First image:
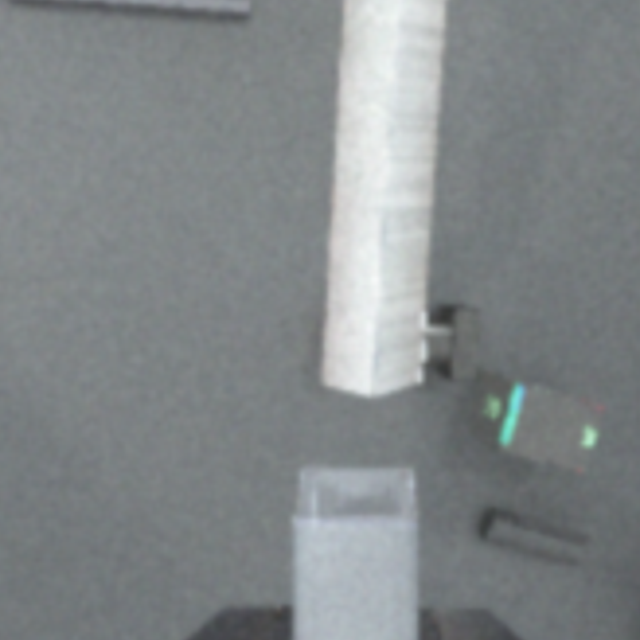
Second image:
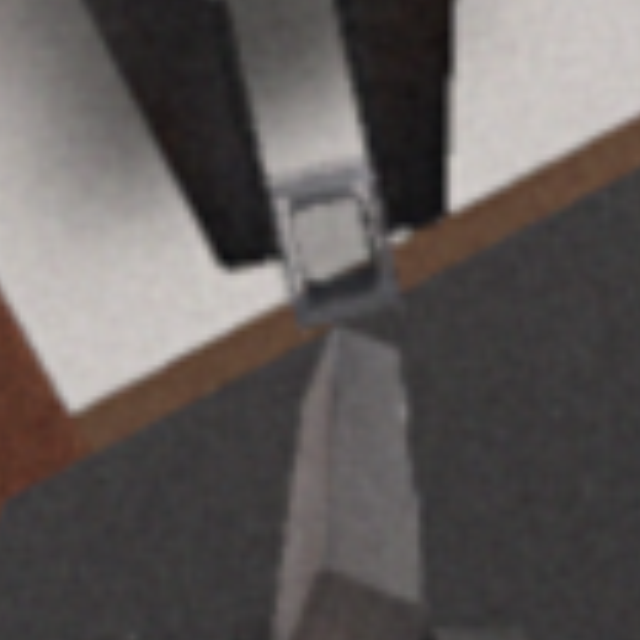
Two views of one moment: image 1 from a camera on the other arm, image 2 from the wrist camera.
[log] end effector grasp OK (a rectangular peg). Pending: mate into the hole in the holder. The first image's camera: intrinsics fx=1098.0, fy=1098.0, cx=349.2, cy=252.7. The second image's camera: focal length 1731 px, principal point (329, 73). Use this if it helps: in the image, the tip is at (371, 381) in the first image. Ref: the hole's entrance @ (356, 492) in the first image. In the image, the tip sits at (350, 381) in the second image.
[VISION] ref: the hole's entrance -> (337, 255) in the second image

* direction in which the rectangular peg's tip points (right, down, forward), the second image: [0.02, -0.05, 1.00]
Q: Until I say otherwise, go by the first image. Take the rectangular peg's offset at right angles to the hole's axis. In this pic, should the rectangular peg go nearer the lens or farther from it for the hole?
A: Nearer
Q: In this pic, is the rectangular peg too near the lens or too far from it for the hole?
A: Too far
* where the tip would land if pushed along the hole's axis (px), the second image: (347, 369)
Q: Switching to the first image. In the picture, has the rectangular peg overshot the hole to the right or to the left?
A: It has overshot to the right.
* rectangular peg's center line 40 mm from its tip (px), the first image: (390, 65)
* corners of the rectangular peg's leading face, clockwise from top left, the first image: (317, 383), (368, 368), (422, 380), (374, 396)
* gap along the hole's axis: 9.1 mm
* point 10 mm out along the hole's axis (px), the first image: (356, 409)
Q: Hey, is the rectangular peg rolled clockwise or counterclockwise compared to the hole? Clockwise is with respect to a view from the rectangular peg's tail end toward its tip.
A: clockwise
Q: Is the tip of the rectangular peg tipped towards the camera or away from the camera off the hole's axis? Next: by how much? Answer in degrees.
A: towards, 3°
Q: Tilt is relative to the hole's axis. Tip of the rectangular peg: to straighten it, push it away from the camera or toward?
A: Away
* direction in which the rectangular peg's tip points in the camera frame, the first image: [-0.06, 0.99, 0.13]
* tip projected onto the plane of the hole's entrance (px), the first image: (370, 449)
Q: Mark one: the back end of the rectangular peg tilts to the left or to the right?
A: right
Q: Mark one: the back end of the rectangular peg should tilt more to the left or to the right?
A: left
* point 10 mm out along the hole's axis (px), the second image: (340, 263)
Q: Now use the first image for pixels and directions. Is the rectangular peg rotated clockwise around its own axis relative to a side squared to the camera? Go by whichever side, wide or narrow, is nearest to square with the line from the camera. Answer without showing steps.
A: yes
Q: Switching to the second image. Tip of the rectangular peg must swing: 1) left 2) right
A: 1
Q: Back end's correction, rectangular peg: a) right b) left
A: a
